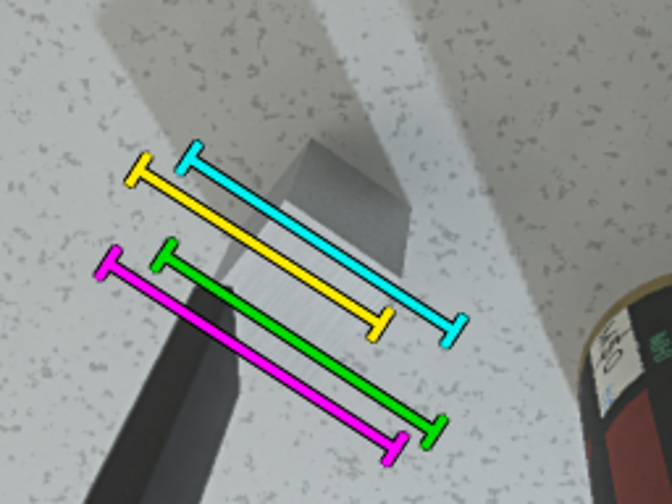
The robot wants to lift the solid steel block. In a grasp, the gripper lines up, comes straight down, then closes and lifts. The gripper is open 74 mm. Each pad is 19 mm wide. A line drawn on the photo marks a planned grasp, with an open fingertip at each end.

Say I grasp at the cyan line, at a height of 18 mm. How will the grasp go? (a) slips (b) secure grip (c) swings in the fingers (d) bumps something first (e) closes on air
b
